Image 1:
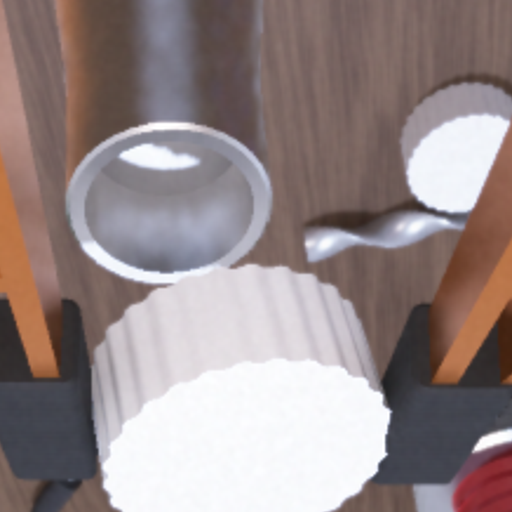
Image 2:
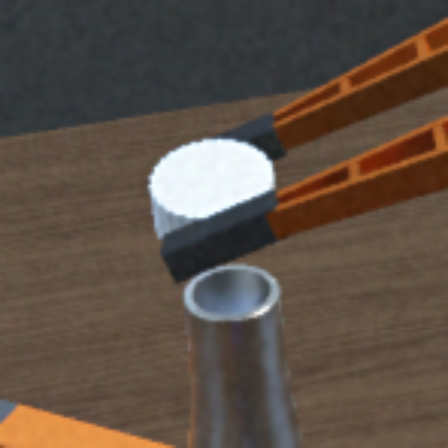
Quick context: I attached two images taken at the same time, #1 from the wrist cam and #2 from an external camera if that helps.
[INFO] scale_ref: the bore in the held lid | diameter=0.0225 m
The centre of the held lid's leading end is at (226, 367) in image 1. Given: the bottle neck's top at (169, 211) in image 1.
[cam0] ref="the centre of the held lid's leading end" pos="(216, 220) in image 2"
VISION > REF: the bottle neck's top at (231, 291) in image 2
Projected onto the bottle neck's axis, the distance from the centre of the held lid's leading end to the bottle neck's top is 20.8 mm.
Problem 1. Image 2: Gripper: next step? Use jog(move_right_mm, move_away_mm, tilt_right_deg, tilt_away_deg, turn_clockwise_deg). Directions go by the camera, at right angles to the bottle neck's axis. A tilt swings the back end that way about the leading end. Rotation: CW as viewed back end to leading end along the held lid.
jog(1.8, 4.8, 1, 7, 0)
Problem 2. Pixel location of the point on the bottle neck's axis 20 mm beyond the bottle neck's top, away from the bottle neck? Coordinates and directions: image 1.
(176, 352)
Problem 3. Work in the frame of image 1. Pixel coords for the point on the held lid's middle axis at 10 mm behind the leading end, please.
(246, 448)
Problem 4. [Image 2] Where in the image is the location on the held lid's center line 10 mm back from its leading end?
(212, 183)
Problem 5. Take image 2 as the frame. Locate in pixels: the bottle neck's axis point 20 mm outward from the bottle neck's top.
(223, 211)
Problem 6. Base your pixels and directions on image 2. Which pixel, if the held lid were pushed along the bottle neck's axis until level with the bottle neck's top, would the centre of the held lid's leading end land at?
(224, 304)
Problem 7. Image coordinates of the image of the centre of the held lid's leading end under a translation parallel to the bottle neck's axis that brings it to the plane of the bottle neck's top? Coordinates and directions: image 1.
(214, 220)
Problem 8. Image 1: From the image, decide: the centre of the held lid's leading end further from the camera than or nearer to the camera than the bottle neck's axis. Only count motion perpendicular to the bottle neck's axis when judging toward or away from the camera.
further
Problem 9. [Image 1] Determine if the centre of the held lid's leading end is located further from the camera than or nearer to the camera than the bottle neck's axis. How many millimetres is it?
further, 1.8 mm
